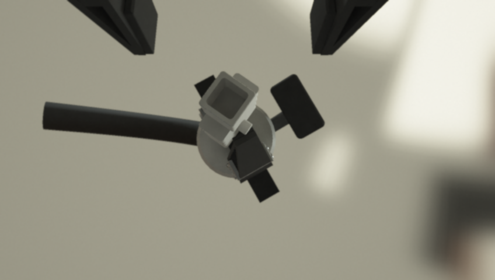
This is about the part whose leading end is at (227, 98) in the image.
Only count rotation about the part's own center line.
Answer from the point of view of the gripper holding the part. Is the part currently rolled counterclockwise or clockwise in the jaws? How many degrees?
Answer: 25.6° clockwise
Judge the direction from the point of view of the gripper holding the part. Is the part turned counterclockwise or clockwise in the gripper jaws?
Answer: Clockwise
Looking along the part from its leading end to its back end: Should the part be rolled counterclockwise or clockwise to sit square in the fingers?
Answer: Clockwise
